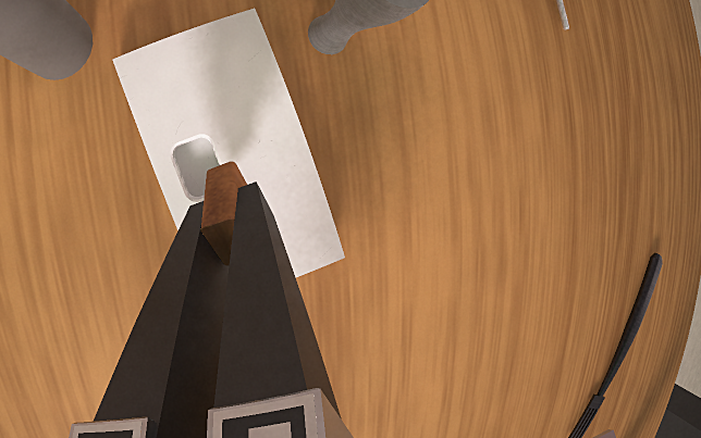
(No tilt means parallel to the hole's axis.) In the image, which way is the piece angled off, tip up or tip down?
Tip up
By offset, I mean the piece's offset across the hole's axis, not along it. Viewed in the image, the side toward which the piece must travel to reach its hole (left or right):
Left
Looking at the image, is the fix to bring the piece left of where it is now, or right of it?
The fix is to bring it left.
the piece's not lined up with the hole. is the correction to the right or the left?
to the left
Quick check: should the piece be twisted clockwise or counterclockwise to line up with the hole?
clockwise
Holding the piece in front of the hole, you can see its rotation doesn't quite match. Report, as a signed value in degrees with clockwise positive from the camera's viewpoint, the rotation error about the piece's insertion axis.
-5.3 degrees
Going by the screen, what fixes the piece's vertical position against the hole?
Bring it higher
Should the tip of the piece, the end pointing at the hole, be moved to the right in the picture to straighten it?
No
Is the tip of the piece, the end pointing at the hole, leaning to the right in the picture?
Yes
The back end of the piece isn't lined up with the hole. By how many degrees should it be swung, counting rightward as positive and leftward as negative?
+3.9°
